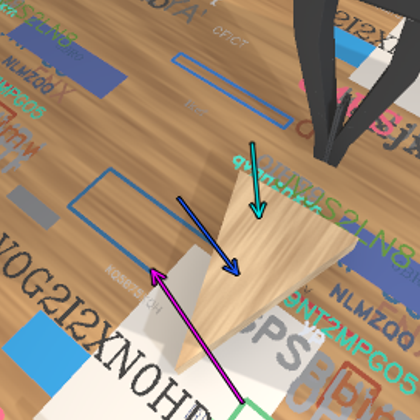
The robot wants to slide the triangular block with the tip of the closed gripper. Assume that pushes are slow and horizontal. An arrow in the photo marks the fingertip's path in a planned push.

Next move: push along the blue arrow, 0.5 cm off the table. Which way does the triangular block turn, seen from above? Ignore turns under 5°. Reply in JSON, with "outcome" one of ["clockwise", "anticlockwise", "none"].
{"outcome": "anticlockwise"}
